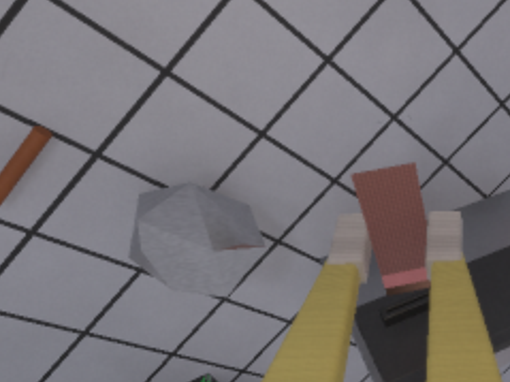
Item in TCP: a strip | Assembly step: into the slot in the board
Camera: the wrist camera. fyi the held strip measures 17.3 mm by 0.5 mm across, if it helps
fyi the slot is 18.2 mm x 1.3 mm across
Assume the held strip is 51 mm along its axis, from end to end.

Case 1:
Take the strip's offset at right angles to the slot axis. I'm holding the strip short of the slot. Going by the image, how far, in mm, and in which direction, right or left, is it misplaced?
1.5 mm, right

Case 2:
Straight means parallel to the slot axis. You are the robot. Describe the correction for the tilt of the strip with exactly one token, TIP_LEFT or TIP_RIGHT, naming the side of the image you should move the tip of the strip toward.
TIP_LEFT

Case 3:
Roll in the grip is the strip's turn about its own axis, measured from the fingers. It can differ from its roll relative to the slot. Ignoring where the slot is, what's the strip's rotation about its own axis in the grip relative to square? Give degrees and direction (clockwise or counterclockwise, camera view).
10° counterclockwise

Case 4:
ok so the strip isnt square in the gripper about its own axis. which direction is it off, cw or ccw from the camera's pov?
ccw

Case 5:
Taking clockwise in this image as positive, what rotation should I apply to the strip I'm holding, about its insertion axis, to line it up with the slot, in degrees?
-16°

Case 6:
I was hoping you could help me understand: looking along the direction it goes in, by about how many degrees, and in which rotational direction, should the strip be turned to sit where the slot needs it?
16° counterclockwise

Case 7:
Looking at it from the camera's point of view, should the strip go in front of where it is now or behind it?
behind
